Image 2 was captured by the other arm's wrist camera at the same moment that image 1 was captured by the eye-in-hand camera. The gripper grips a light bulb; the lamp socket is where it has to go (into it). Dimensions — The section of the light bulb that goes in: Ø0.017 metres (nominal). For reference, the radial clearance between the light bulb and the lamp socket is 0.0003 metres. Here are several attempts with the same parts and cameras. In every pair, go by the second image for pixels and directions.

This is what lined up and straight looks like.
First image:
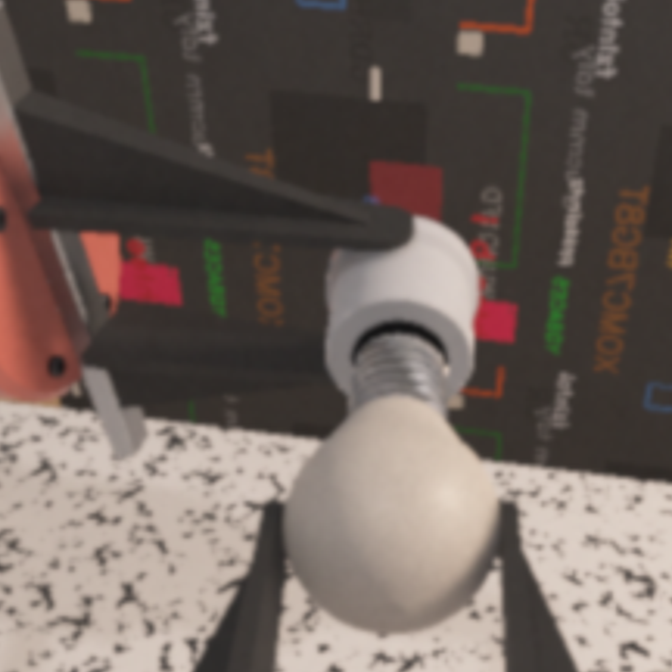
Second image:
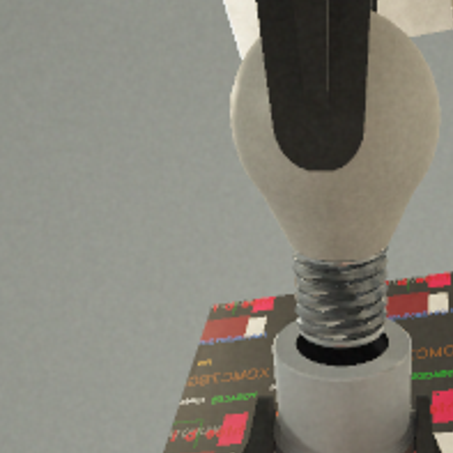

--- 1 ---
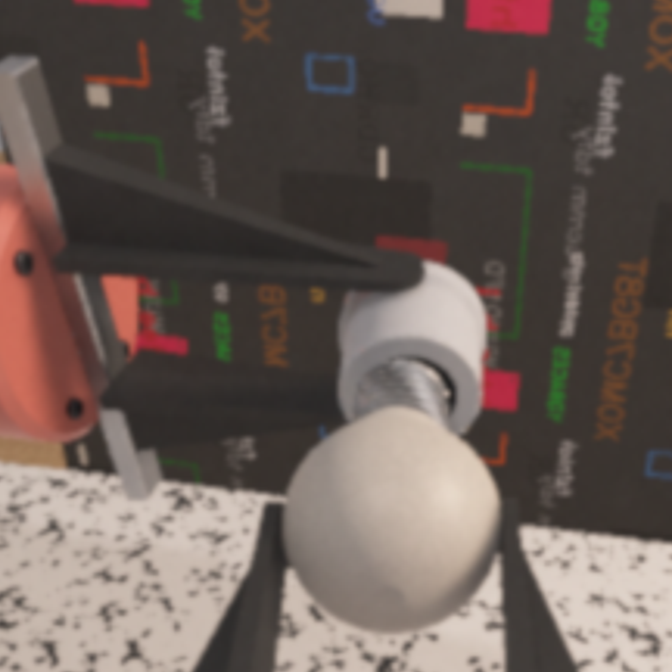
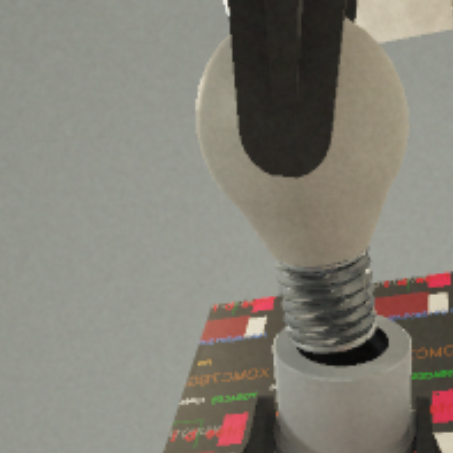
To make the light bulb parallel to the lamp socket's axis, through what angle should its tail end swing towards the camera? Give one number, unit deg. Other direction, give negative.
0.3
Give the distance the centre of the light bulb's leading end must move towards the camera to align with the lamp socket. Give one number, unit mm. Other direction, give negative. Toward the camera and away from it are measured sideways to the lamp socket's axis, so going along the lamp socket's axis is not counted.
-1.4
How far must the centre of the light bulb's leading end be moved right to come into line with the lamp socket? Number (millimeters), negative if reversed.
1.8
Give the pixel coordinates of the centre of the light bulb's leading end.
(332, 331)
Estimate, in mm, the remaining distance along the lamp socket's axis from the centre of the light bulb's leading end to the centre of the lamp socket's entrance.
3.0 mm
